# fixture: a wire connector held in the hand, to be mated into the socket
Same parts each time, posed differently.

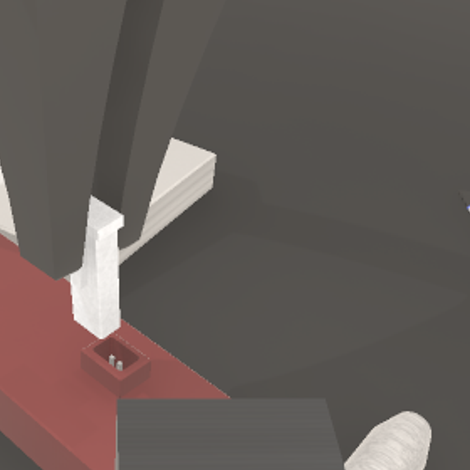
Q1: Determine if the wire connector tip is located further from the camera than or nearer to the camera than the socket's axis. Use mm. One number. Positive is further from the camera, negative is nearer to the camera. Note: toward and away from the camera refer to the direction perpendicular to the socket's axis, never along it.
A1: -0.7
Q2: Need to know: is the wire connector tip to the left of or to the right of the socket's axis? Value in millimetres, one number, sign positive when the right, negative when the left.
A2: -3.4
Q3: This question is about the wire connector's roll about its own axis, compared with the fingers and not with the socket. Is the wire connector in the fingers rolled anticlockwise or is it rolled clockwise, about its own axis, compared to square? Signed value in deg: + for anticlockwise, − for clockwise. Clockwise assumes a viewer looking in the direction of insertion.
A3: 0
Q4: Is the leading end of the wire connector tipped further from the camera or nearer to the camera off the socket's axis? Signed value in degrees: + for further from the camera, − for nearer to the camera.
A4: 4
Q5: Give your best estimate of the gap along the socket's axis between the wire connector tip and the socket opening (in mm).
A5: 7.5 mm

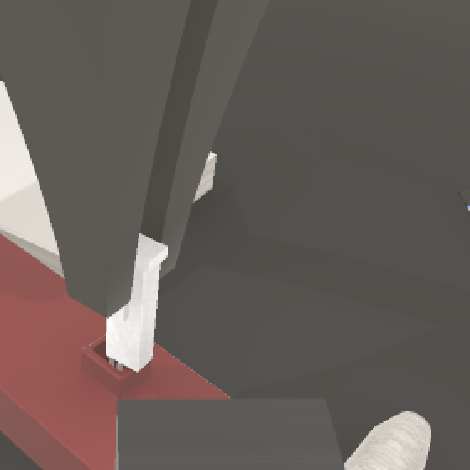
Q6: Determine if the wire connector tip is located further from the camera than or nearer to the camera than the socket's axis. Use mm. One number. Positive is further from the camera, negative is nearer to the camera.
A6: -2.3
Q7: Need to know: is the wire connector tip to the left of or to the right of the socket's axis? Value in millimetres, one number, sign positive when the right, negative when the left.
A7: 2.2
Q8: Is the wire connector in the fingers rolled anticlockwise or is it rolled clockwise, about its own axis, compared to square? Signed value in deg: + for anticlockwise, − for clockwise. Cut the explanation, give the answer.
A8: 2
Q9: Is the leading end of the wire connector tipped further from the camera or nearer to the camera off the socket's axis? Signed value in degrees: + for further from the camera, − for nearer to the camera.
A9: 0
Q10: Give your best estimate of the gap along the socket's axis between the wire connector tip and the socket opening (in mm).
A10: 1.6 mm

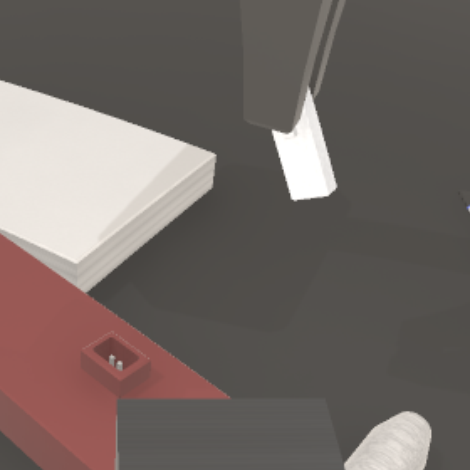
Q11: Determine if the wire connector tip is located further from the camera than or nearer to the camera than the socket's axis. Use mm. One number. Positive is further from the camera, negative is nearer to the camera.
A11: 17.8
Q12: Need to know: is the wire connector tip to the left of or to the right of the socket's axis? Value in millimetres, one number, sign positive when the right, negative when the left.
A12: 29.7
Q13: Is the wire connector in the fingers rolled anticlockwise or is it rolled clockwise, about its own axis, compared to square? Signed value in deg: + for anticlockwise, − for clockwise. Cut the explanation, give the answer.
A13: -4
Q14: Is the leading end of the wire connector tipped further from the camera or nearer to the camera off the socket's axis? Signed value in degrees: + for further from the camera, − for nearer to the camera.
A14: -18
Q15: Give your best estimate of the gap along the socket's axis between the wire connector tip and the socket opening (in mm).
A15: 26.8 mm

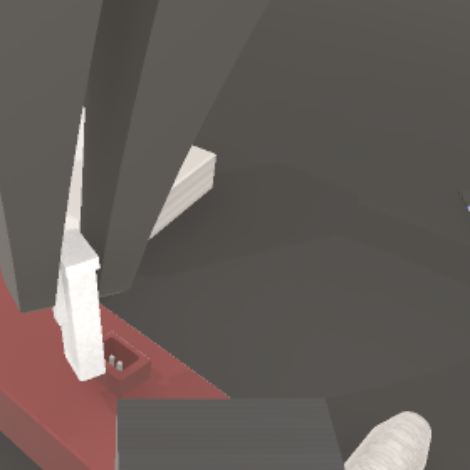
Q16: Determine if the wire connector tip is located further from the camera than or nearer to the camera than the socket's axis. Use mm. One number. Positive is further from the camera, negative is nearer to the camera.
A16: -7.6
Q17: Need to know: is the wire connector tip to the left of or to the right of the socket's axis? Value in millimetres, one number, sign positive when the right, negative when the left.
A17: -5.1
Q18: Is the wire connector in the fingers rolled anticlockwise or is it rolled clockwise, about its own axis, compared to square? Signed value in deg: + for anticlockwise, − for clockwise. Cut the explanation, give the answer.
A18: 0
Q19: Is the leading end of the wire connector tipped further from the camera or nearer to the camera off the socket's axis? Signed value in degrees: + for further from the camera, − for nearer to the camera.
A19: 0
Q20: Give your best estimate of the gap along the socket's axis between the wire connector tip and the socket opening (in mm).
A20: 4.6 mm
